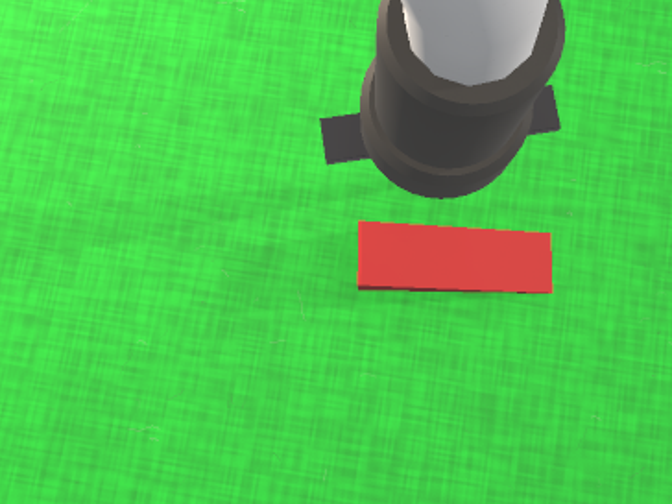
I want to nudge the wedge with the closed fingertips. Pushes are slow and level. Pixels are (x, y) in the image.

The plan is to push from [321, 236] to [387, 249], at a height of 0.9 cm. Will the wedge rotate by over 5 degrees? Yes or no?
No
